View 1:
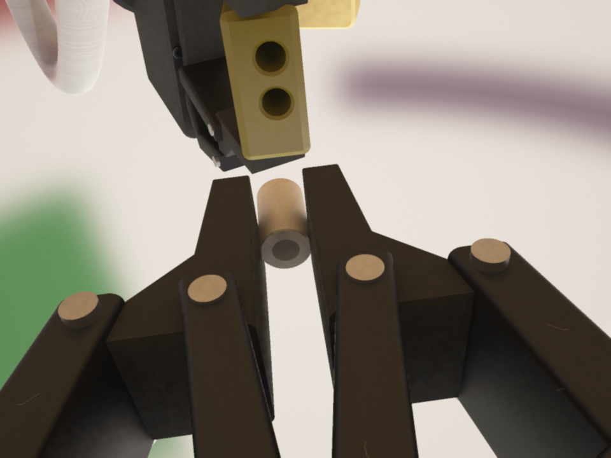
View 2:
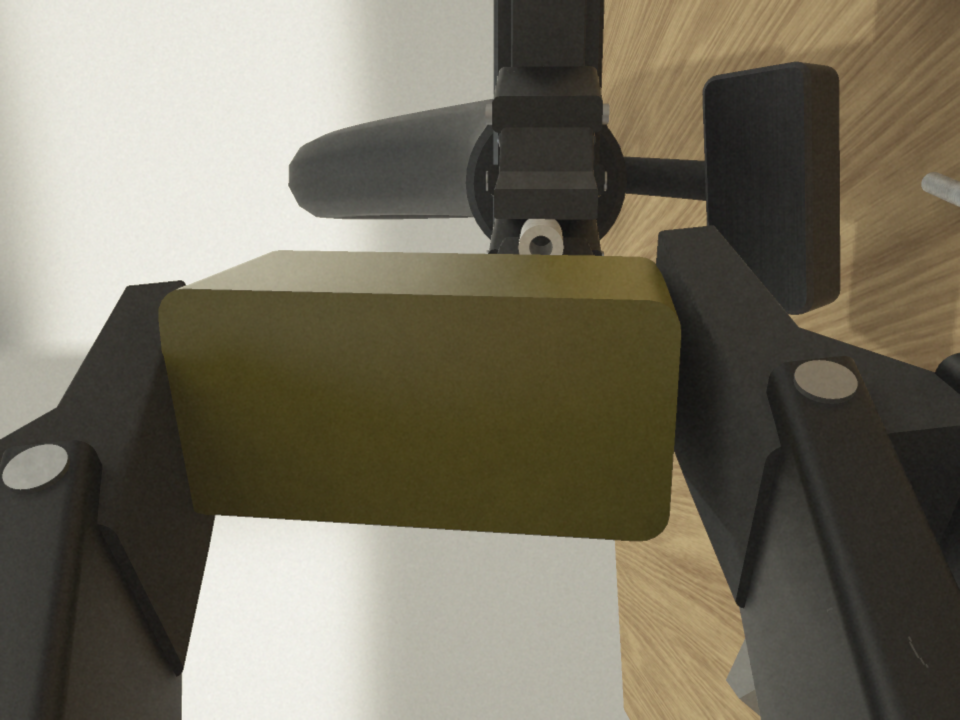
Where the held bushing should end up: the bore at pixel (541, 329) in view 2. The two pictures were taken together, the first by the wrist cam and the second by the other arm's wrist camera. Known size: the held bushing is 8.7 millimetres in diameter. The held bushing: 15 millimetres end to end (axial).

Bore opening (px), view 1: [270, 57]
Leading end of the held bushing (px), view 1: [279, 197]
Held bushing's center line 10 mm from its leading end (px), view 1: [283, 230]
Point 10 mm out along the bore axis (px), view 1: [271, 68]
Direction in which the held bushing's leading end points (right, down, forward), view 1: [-0.10, -0.61, 0.79]
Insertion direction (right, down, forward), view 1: [-0.07, -0.56, 0.83]
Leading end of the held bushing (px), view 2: [540, 247]
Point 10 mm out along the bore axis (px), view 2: [546, 311]
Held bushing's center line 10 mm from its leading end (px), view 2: [541, 239]
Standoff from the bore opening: 70.1 mm
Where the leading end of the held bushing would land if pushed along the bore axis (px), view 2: [497, 332]
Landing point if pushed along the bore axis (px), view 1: [271, 75]
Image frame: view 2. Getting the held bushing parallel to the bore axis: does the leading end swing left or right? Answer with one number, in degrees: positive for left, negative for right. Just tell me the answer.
3.8
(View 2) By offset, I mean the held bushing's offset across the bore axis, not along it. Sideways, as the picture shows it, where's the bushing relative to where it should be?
Too far left
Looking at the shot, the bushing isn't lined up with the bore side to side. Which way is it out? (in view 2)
Left
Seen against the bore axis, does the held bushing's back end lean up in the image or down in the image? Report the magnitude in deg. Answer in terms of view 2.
1.2 degrees up
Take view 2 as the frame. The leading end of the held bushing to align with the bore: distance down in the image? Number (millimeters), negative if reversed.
-0.5
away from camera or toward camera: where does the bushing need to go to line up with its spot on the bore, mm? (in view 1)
toward camera, 5.1 mm
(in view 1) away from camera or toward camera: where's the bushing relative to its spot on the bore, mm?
away from camera, 5.1 mm
